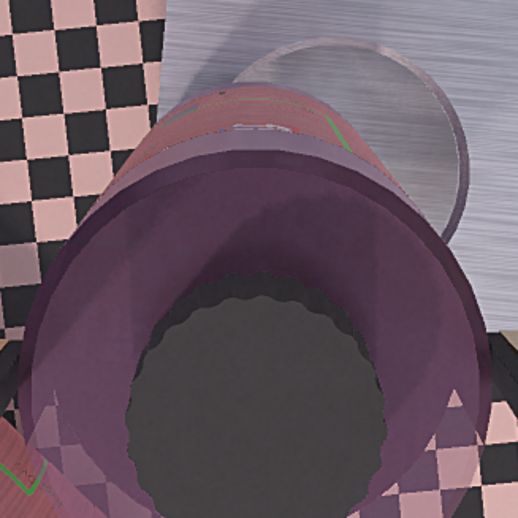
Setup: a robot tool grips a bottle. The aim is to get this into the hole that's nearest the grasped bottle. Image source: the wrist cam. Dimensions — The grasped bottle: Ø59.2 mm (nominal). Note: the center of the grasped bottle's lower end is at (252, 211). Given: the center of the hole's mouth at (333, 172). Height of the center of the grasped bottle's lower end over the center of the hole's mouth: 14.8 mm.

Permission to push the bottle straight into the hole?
No. Move the bottle 19 mm right and 6 mm up in the image. Then push it straight in.
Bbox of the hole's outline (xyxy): [206, 45, 461, 297]
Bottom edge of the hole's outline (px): (333, 297)
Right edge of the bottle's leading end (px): (375, 211)
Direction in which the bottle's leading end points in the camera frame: [-0.01, -0.02, 1.00]
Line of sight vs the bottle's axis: 10°
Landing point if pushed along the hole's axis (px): (253, 198)
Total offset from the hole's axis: 20 mm
